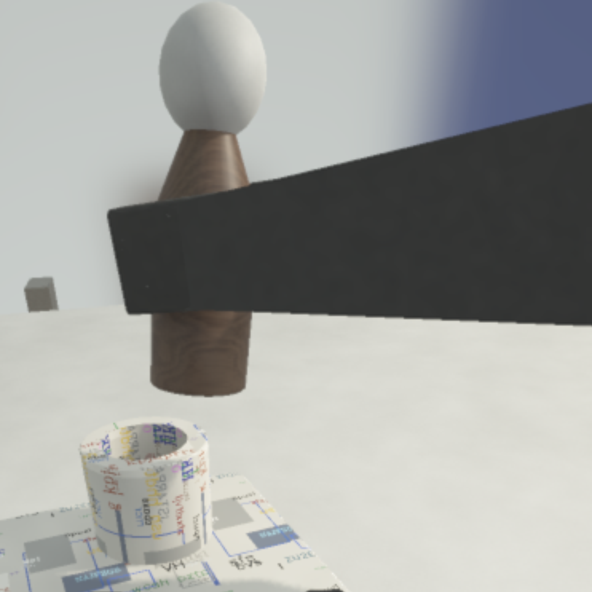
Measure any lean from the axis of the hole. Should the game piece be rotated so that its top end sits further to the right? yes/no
no

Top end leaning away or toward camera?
away

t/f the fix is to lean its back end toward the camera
true

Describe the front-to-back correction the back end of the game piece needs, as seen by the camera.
Leaning toward the camera

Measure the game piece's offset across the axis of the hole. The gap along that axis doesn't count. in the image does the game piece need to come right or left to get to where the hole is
left

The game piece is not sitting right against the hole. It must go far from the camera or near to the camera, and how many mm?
Far from the camera, by 19.3 mm.

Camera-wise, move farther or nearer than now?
Farther
